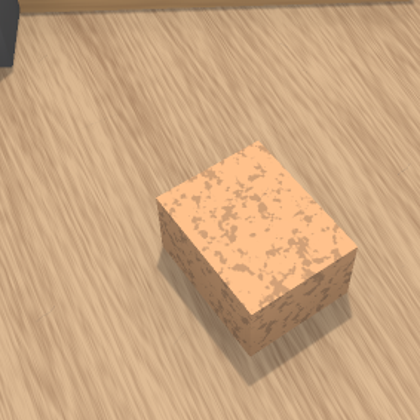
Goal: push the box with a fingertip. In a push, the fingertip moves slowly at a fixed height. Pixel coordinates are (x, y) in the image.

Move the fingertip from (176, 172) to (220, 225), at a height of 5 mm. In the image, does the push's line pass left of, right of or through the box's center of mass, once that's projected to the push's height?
Through it

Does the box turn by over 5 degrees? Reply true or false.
false
